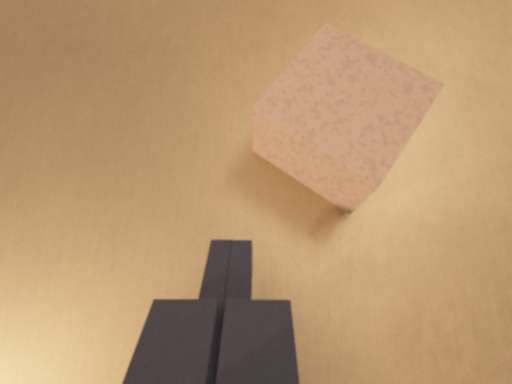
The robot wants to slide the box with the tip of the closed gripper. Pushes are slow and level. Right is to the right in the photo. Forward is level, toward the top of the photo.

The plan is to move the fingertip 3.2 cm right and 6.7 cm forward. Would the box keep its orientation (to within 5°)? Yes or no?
No

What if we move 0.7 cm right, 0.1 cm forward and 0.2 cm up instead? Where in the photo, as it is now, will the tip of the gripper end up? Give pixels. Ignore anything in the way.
(250, 249)

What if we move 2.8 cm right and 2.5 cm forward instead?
(304, 190)

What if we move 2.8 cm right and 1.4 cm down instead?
(302, 257)

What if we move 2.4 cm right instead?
(296, 252)
